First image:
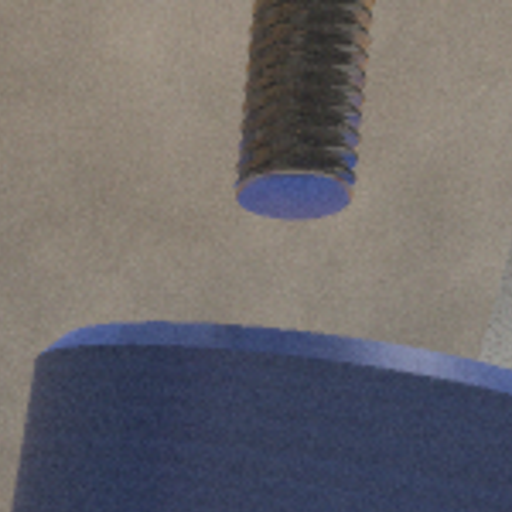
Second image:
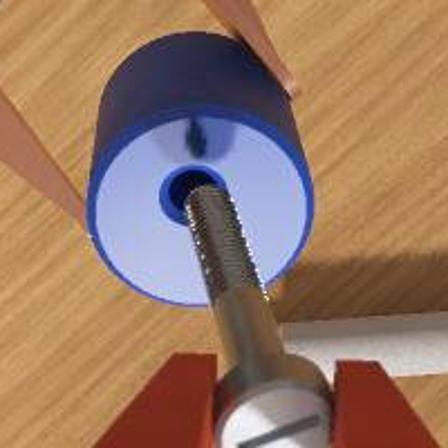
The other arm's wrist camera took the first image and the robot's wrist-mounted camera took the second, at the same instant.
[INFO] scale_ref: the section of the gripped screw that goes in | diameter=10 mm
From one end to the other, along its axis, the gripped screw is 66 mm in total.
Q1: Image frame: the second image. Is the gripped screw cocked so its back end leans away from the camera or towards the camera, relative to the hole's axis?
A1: away
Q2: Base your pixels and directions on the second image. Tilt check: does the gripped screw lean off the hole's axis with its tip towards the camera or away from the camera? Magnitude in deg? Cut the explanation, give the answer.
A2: towards, 5 degrees
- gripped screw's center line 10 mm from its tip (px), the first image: [305, 76]
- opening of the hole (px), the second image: [193, 196]
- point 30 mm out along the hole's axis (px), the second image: [198, 269]
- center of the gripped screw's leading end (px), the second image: [208, 204]
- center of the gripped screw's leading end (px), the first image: [293, 199]
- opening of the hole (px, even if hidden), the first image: [311, 368]
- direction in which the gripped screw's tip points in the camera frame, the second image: [-0.24, -0.48, 0.84]
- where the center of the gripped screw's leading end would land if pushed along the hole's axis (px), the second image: [205, 177]
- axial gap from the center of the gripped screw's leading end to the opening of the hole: 13 mm
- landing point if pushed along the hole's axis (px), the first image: [264, 356]
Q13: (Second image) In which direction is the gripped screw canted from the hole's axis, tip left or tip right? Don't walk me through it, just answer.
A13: left
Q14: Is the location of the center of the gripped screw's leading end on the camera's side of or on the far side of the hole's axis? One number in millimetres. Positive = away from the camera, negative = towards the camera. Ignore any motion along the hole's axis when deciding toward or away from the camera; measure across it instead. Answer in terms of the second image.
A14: -4
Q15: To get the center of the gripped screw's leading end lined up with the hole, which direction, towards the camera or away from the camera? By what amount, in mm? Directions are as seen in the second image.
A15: away, 4 mm
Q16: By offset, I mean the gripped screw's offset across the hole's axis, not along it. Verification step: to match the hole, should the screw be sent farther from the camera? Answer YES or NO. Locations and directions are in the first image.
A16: YES
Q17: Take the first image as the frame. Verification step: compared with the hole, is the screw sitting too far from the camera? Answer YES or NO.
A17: NO
